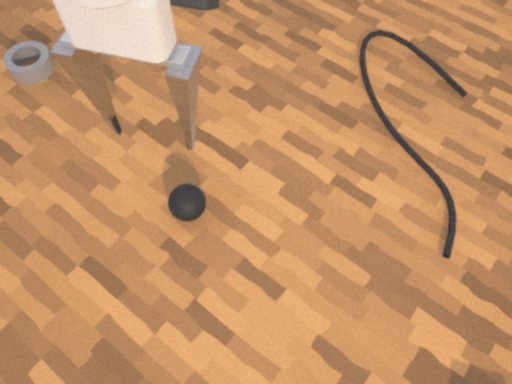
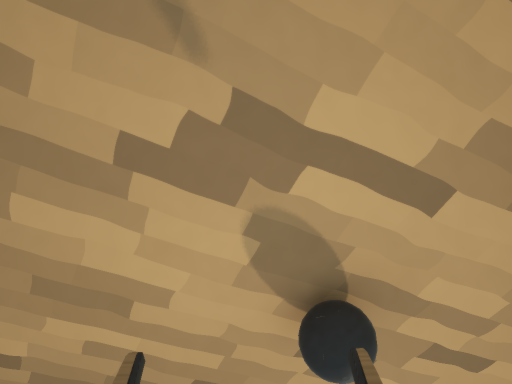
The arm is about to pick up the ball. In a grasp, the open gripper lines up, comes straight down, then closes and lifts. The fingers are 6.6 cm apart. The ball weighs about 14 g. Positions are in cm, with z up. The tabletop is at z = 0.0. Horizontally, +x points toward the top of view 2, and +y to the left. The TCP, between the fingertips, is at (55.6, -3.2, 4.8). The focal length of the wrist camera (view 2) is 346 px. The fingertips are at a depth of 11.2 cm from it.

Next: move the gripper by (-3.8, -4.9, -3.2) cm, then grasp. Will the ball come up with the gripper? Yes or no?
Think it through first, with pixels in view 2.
Open fingertips: (282, 334) and (423, 331)
Their height above the table: 1.6 cm
Way in: clear.
The fingers overlap it by 1.9 cm from their tips.
Width at the pads: 3.4 cm
Once gripped, the pads press on it head-on.
Weight: about 14 g
Center of mass: (336, 340), 0.3 cm horizontally from the middle of where it's gripped
The pads can hold that.
Answer: Yes
